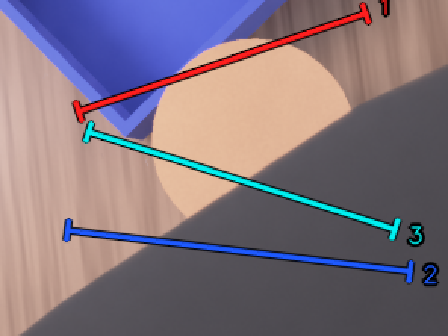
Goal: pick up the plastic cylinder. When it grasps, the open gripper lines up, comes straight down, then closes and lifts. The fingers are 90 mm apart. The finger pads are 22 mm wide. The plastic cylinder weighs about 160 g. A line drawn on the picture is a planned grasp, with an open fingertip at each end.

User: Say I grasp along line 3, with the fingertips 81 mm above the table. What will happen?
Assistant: It's held firmly, and lifts cleanly.
